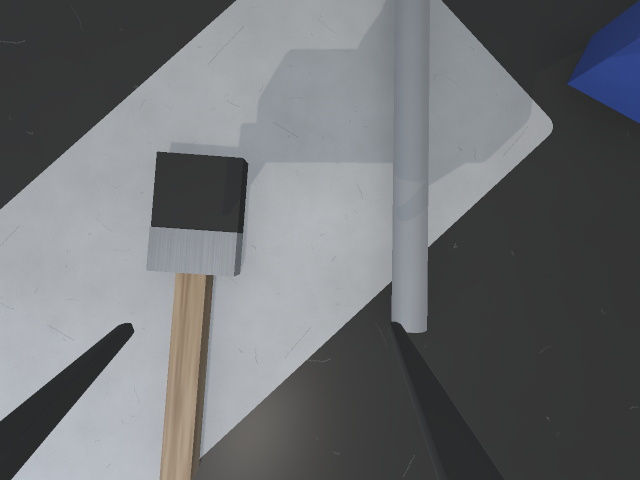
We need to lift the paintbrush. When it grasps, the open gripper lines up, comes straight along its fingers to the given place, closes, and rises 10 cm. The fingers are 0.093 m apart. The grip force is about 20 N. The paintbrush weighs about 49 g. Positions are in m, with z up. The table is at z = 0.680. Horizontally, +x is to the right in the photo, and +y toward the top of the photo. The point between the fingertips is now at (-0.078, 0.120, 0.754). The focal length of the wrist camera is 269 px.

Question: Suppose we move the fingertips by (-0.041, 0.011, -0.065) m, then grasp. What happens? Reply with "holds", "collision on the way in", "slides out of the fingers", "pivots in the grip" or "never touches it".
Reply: holds

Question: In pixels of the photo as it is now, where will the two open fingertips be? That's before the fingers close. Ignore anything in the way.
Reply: (138, 275) and (293, 274)
